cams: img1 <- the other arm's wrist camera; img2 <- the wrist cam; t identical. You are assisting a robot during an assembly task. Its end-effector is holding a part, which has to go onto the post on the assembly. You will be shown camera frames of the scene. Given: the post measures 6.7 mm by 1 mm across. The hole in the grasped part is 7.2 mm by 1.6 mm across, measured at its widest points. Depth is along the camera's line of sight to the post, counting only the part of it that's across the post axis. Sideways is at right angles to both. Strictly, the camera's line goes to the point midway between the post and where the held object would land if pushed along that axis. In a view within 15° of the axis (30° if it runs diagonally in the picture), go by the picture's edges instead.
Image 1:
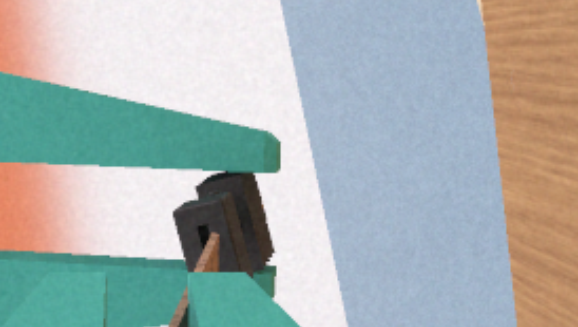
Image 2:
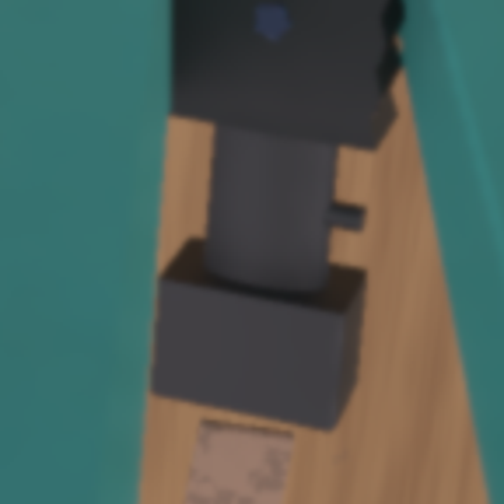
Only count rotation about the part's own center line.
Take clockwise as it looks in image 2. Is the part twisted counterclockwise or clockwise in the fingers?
Clockwise
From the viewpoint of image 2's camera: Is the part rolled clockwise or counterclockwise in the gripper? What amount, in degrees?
16° clockwise
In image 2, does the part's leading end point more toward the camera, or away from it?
Away
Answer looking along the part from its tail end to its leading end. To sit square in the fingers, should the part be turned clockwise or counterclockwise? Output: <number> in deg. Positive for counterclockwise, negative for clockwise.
16
